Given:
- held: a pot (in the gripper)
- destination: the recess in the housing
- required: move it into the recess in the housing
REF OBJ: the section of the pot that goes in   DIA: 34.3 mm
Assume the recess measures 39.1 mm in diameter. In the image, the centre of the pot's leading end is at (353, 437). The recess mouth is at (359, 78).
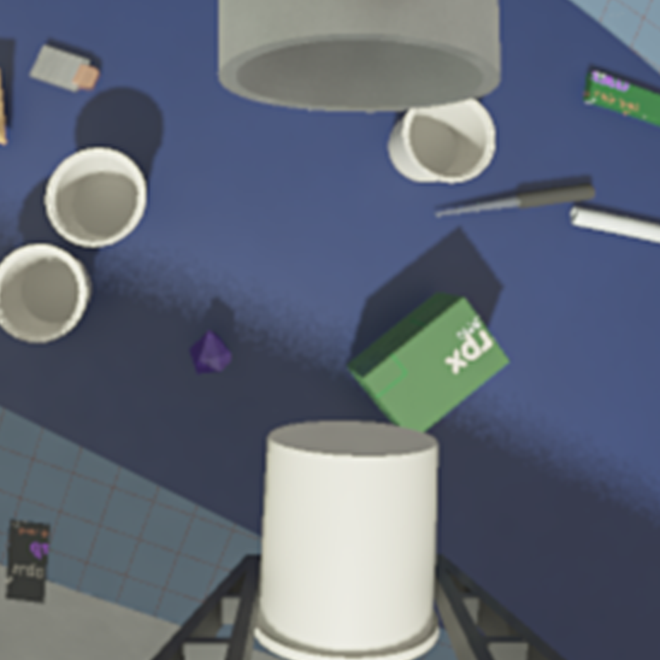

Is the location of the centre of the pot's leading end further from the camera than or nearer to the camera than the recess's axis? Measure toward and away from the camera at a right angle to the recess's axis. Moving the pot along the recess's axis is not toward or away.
Further

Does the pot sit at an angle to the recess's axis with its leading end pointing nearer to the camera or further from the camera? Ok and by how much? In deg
Nearer, 3.0°

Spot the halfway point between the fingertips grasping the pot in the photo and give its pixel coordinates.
(344, 562)

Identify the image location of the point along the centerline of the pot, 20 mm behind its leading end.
(349, 530)

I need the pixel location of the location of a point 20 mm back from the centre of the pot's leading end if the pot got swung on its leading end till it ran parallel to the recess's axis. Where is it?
(351, 531)

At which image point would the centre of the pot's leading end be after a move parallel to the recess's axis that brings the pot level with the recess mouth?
(354, 123)

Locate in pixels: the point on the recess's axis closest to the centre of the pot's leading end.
(357, 468)
